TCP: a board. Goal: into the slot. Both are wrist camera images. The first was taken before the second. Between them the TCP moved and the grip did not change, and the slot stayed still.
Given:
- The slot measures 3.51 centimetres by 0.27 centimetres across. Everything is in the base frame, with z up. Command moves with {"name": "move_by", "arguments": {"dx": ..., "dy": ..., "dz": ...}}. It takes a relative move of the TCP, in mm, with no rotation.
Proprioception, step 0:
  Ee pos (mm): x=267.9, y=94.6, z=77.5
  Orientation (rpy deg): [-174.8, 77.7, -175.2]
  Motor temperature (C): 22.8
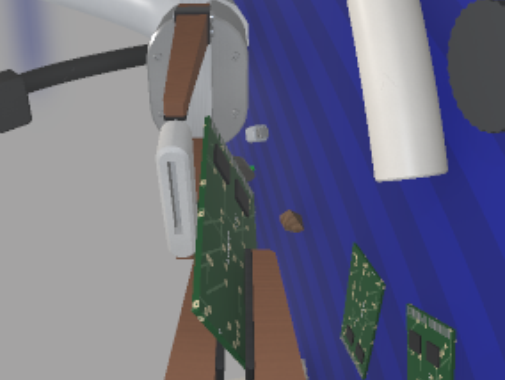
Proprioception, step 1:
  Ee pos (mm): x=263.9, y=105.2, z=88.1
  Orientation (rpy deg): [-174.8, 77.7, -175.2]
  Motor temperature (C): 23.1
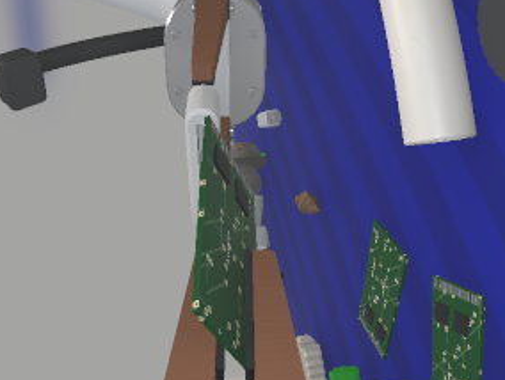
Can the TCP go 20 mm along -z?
{"name": "move_by", "arguments": {"dx": 0.0, "dy": 0.0, "dz": -20.0}}
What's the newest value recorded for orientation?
[-174.8, 77.7, -175.2]
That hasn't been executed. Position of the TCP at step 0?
x=267.9, y=94.6, z=77.5
